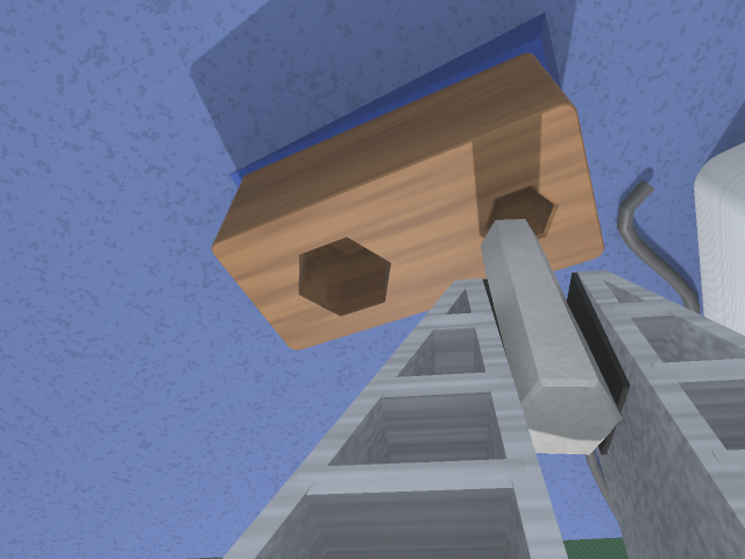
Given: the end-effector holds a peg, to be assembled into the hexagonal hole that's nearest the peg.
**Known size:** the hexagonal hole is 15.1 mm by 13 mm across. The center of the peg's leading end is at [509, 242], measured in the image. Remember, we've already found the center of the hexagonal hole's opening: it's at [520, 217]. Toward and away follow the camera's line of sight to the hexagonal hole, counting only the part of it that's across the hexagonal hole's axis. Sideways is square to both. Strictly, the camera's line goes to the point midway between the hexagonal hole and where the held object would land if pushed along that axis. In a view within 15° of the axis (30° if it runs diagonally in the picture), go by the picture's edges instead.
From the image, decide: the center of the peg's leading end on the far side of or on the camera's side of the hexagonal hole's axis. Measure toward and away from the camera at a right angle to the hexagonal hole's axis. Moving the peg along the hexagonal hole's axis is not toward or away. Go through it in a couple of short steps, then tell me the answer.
Leading end at [509, 242], hexagonal hole at [520, 217]
Gap along the axis ≈ 1.7 mm
Pushed straight in, it lands at [508, 238]
Its miss has a component of 14.5 px away from the camera
Scale that way ≈ 3.56 px/mm
Offset = 14.5 / 3.56 = 4.1 mm
Final answer: far side
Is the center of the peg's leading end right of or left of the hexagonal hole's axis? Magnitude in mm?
left, 4.1 mm
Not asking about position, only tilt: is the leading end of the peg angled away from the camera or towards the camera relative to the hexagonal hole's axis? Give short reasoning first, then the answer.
If it were straight, the peg would be seen about 37° from end-on
It's seen about 22° from end-on
Its rear end leans 37 - 22 = 15° towards the camera, so its leading end points away from the camera
Final answer: away
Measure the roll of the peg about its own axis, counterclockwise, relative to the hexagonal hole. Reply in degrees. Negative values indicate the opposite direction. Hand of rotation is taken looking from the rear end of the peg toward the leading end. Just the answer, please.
-18
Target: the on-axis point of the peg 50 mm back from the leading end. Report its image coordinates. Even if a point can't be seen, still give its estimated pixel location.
[550, 370]
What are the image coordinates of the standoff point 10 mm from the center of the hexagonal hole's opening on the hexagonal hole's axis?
[531, 243]
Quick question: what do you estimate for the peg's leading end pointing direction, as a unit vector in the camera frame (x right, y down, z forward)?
[0.13, -0.42, 0.90]
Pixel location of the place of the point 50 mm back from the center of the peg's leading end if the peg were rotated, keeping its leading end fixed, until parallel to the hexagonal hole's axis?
[573, 434]
